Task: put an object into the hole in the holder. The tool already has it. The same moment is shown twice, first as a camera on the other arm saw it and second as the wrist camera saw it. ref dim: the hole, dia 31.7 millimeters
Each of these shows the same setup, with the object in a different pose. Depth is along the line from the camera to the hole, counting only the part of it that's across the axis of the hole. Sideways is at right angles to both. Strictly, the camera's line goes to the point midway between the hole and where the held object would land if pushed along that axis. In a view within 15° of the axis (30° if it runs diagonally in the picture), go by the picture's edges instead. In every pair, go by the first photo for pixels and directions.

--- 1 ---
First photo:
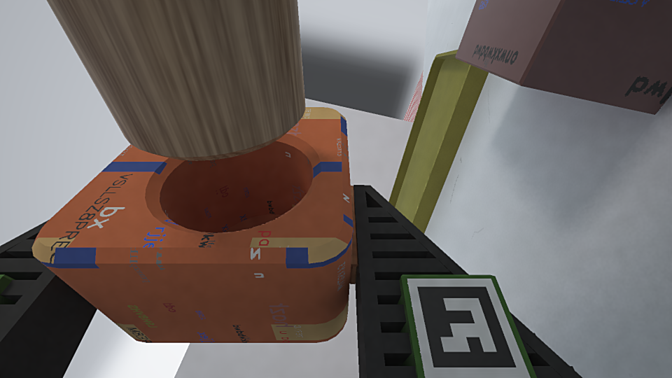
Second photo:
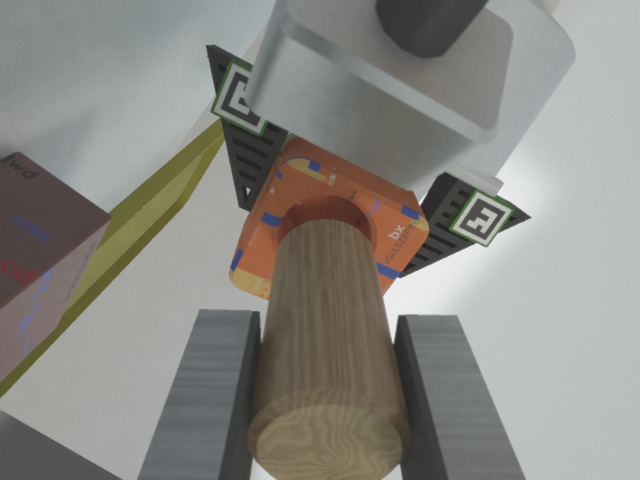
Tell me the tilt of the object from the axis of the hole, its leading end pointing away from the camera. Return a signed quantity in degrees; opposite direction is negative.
0.0
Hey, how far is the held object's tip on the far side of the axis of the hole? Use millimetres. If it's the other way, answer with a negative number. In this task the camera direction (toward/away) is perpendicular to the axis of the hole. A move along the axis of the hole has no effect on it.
0.0
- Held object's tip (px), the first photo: (224, 119)
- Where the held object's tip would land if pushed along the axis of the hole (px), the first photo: (238, 169)

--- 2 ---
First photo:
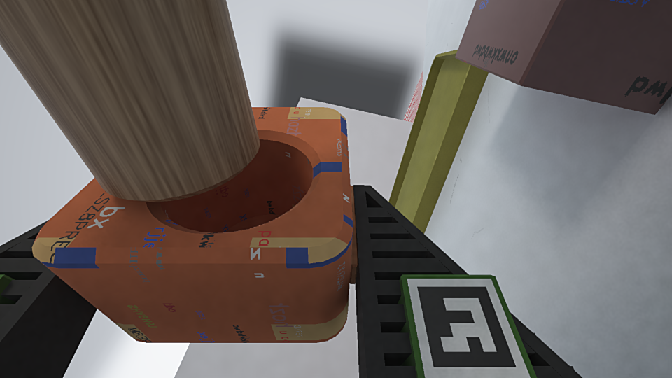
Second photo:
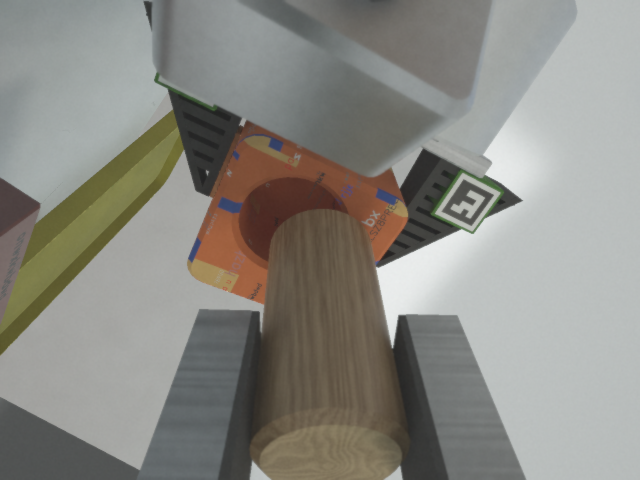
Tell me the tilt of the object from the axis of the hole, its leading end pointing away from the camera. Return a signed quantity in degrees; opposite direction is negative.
-3.9
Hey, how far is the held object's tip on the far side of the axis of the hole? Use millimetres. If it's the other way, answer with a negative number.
6.3
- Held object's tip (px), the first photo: (189, 161)
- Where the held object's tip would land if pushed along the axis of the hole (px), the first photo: (191, 165)

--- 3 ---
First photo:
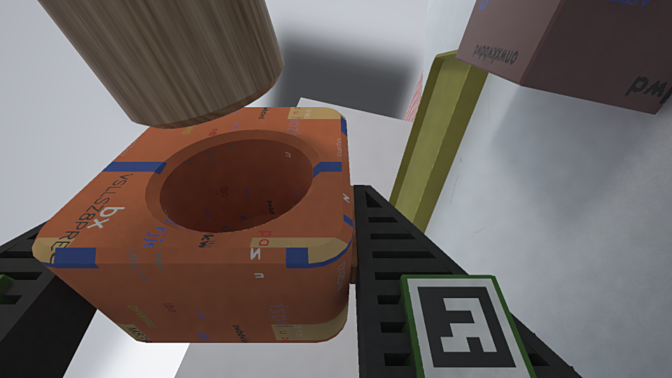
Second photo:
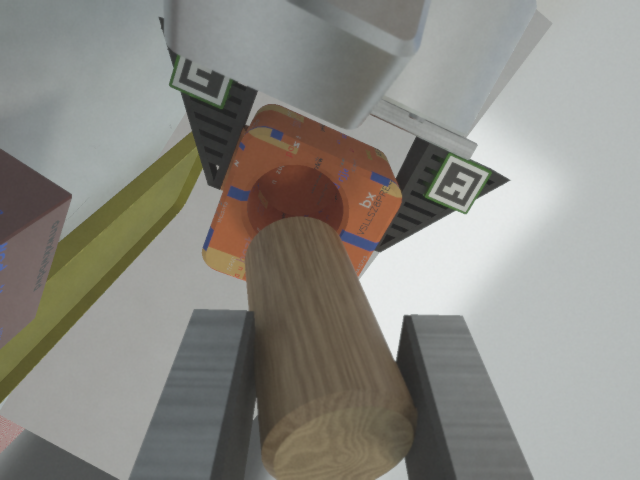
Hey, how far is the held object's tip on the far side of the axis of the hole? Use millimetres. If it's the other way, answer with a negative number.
8.2
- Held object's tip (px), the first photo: (214, 93)
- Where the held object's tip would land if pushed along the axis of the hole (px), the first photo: (231, 151)

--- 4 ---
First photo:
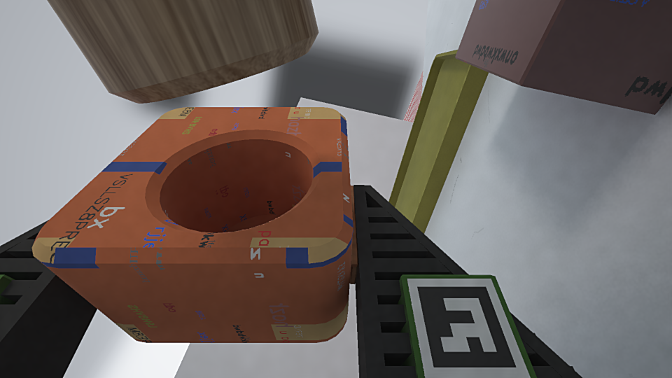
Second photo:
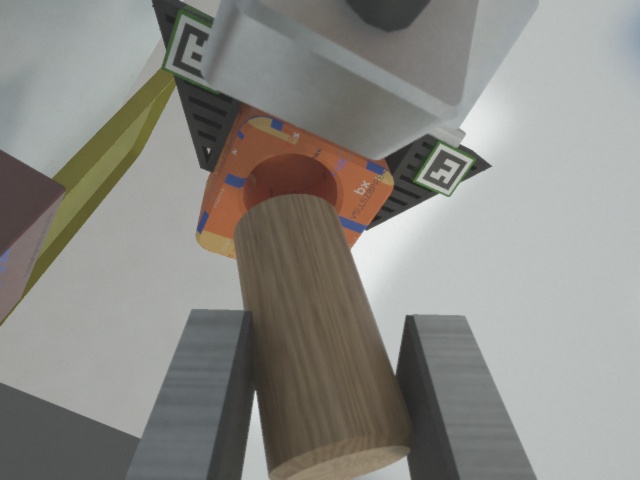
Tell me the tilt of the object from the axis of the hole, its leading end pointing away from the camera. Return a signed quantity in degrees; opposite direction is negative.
-11.8
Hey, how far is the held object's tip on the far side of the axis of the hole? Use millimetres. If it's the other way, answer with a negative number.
-4.2
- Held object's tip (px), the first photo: (227, 72)
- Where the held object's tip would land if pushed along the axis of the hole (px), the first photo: (253, 178)

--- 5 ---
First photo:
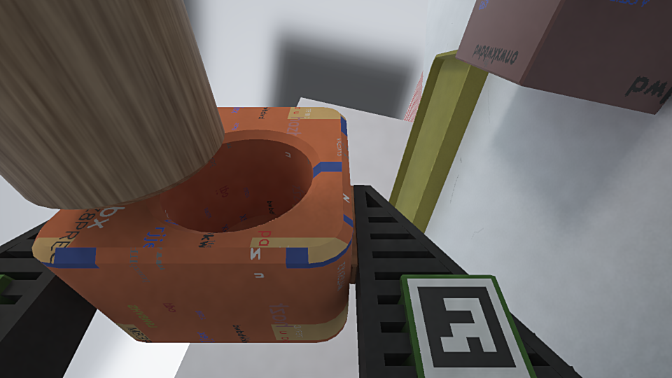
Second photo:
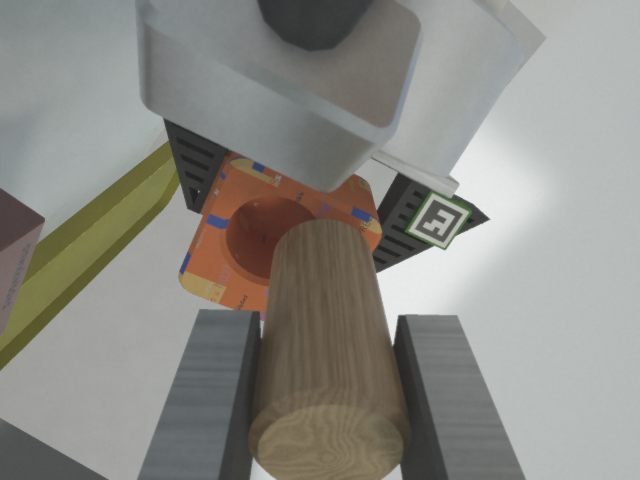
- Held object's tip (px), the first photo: (139, 156)
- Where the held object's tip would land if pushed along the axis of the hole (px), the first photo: (156, 187)
